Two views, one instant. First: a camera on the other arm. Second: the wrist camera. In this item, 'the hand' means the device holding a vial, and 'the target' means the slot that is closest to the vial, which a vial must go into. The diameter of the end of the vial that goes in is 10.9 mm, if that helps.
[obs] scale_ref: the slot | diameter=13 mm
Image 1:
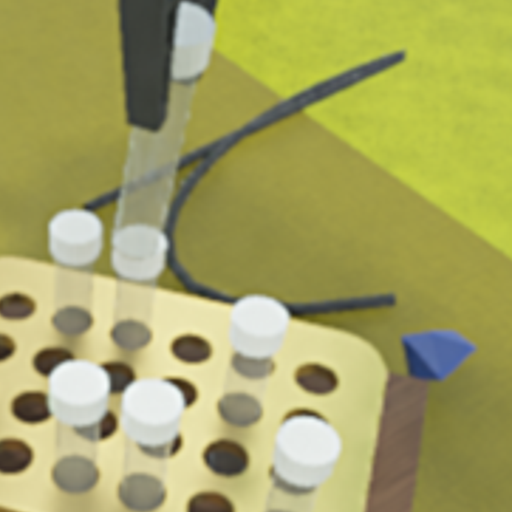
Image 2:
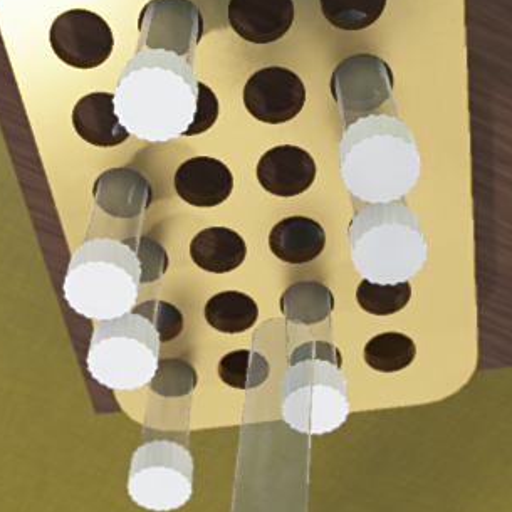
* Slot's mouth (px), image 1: (113, 377)
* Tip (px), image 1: (135, 245)
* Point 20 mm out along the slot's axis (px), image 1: (117, 327)
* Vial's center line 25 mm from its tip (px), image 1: (150, 170)
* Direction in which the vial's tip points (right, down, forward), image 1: [-0.06, 0.56, 0.82]
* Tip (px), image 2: (283, 337)
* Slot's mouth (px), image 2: (286, 171)
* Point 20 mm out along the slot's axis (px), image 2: (288, 221)
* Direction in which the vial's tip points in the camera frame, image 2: [0.08, -0.63, 0.77]
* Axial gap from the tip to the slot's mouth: 0.052 m
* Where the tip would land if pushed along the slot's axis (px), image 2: (277, 185)
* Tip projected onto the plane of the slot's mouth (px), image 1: (122, 385)
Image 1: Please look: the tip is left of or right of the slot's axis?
Right
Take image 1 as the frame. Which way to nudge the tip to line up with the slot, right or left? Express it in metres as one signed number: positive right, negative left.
-0.003
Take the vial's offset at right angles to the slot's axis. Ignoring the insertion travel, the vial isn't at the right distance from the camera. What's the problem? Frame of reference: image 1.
It's too close to the camera.
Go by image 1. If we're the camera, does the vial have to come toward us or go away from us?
away from us
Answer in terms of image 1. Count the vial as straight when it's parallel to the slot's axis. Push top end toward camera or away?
away
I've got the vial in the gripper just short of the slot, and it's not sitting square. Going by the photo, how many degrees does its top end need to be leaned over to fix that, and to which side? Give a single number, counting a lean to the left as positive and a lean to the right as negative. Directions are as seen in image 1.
4°
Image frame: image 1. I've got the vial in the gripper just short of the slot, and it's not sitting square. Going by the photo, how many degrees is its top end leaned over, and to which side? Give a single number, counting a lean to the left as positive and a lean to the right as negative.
-4°
